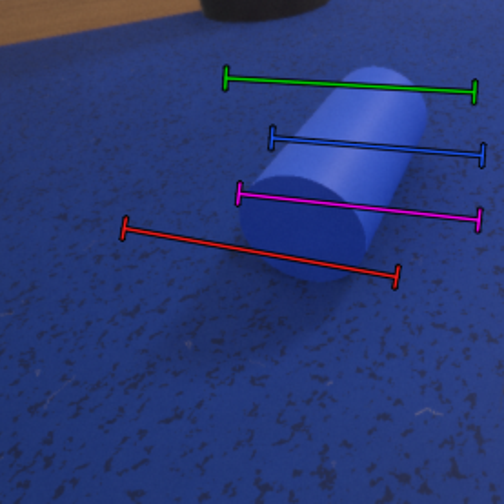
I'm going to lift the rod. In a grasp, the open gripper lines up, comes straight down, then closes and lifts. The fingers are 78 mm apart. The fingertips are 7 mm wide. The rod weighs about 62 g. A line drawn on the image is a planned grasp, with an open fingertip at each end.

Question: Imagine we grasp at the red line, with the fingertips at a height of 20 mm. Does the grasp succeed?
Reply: No.
